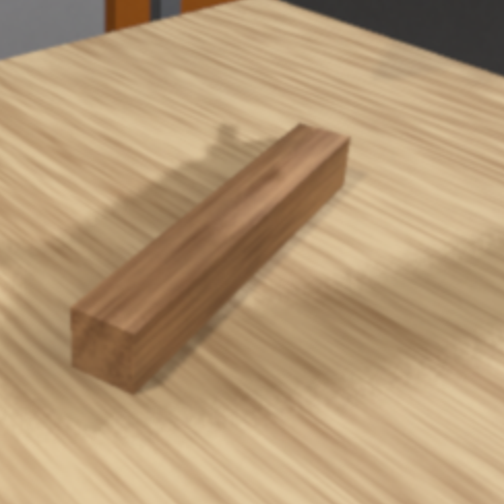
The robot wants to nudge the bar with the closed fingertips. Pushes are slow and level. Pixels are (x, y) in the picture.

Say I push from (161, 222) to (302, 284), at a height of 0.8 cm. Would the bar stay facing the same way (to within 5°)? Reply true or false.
false
